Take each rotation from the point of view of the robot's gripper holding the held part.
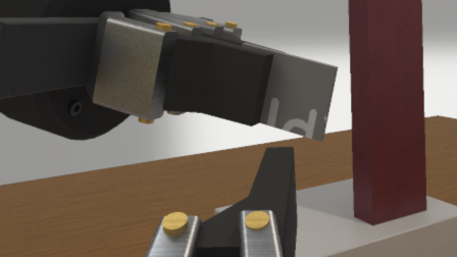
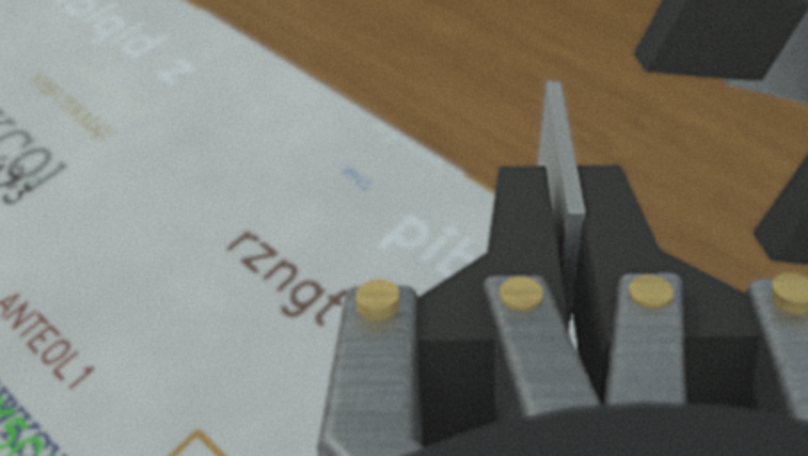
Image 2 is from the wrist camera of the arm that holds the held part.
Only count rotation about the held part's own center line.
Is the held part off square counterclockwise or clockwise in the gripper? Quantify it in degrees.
clockwise, 4 degrees

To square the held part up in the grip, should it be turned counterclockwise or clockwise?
counterclockwise
